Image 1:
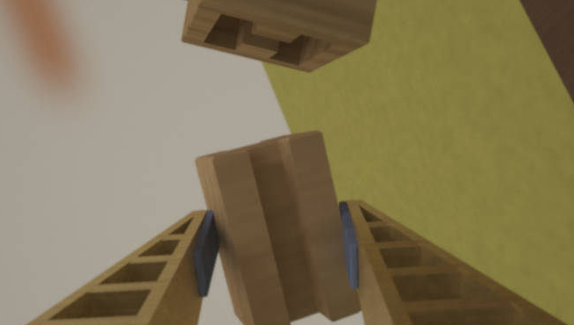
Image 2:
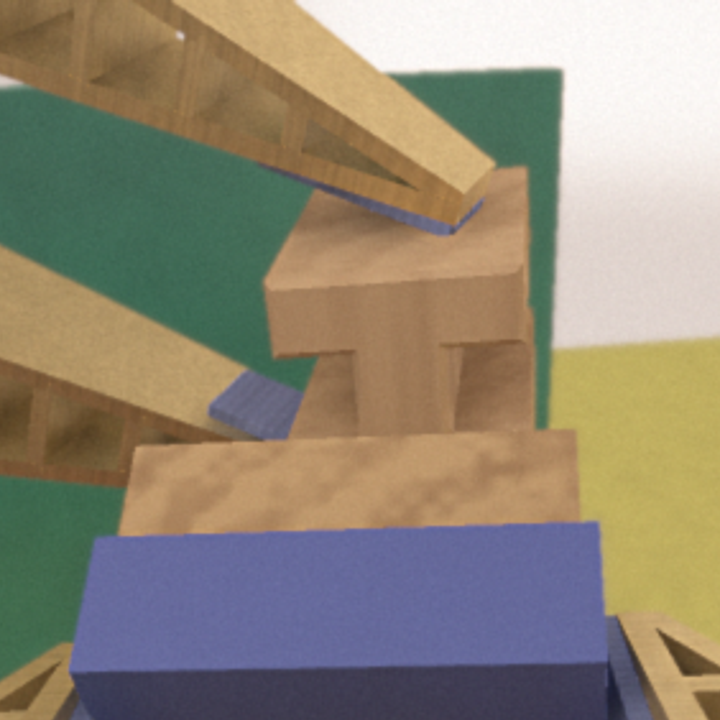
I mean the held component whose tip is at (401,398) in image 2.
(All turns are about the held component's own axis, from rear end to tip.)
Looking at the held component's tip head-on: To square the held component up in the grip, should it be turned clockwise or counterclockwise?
Clockwise

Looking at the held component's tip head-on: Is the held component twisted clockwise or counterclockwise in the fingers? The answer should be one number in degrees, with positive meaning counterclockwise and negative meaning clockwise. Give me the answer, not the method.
20
